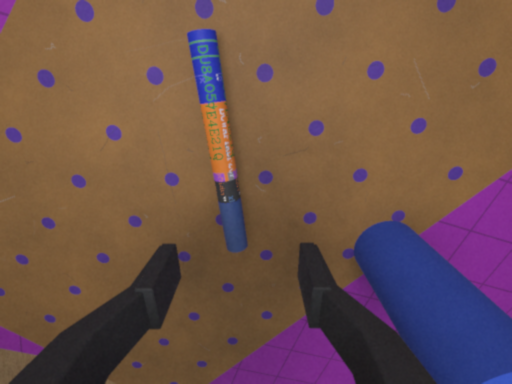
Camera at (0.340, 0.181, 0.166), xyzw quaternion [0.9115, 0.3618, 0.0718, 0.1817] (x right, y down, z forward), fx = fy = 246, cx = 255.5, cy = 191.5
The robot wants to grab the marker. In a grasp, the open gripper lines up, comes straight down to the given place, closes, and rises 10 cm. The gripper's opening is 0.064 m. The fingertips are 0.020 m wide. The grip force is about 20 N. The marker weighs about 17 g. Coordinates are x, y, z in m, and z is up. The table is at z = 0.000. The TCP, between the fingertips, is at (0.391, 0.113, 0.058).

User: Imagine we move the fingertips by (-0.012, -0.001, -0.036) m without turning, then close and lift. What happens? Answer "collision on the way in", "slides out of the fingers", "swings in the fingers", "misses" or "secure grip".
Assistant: misses
